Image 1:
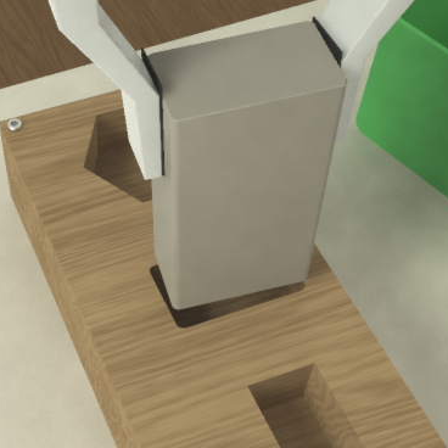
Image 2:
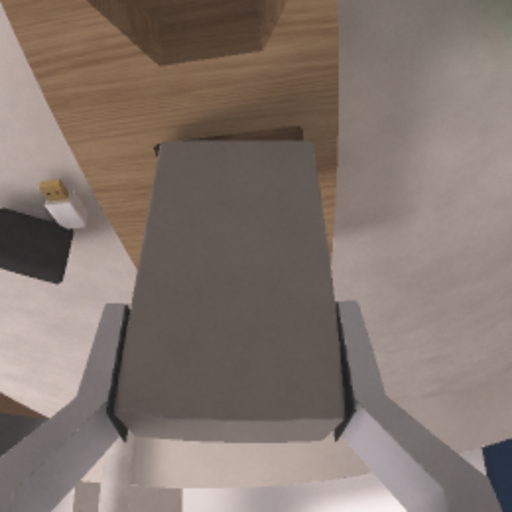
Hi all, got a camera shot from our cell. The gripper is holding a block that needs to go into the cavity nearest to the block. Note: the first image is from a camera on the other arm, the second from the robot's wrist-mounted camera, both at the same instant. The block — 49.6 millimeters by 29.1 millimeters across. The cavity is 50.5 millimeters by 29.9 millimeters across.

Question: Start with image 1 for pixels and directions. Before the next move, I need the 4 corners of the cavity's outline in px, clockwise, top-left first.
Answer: (147,267), (271,229), (307,288), (179,330)

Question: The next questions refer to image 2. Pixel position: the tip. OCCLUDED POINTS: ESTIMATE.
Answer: (236,171)

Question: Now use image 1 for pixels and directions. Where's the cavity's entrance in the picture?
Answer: (226,277)

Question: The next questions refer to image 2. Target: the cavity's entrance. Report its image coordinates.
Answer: (232,165)

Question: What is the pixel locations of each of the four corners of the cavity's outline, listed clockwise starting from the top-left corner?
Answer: (152,144), (302,124), (305,183), (172,199)

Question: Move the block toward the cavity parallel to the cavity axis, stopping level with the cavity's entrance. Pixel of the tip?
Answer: (235,161)

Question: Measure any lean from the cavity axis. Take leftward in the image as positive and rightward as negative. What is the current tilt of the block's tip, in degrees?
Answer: -2.9°

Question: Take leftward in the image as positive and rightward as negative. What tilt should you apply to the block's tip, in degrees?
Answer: 2.9°

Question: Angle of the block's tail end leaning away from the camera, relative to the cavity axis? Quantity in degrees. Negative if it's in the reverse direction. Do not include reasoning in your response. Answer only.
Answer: -1.2

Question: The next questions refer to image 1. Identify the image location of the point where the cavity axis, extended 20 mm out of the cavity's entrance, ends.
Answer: (232,242)

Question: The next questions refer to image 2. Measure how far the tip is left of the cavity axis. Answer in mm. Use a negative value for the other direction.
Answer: -1

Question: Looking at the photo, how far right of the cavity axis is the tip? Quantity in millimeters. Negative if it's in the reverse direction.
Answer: 1

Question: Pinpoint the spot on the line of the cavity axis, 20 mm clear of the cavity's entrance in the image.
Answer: (234,210)

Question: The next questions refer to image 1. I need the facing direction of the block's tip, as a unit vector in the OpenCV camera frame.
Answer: [0.07, 0.53, 0.85]

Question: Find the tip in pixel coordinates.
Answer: (229,264)

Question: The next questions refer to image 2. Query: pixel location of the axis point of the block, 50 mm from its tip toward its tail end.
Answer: (233,304)

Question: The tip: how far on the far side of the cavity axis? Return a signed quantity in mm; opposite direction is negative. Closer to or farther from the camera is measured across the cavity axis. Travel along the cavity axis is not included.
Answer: -2

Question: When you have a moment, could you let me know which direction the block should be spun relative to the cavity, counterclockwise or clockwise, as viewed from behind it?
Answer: Counterclockwise

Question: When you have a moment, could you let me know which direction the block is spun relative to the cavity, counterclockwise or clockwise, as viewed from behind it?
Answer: Clockwise

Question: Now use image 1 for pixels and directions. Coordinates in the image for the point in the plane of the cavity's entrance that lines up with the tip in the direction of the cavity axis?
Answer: (228,272)

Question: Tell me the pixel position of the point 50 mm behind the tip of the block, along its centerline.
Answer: (237,163)
